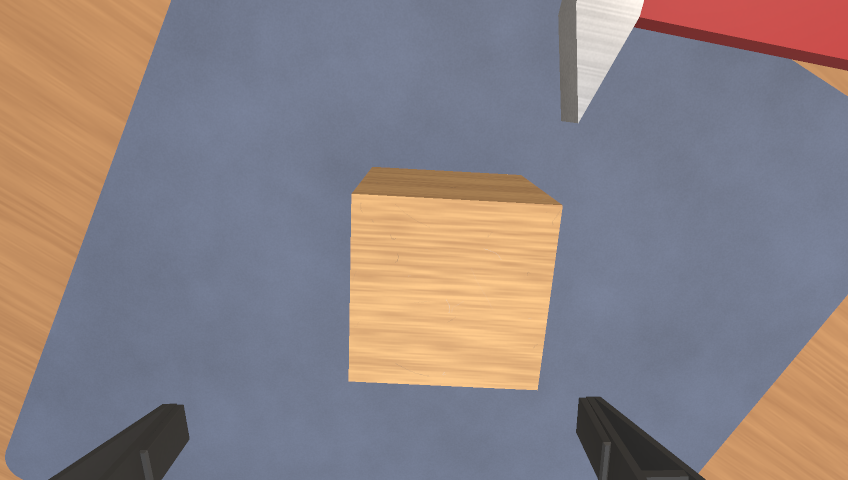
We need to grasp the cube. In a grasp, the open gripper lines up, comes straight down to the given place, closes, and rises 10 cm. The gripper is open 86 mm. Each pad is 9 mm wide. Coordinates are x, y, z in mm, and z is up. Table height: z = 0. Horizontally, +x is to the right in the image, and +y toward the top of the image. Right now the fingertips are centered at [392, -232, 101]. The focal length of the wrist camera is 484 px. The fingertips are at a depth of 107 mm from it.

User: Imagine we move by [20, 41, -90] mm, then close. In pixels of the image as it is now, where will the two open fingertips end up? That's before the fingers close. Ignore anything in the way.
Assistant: [336, 175] and [564, 171]

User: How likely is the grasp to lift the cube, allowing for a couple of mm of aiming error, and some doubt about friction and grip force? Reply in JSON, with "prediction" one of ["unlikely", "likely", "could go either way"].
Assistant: {"prediction": "could go either way"}

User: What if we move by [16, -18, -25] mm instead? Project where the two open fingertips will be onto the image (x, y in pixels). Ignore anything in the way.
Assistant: [293, 421] and [599, 416]

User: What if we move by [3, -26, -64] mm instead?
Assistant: [286, 372] and [524, 368]

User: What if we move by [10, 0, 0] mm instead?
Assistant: [232, 421] and [621, 414]

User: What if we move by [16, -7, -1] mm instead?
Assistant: [263, 442] and [640, 436]

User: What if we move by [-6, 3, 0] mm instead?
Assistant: [159, 409] and [552, 402]
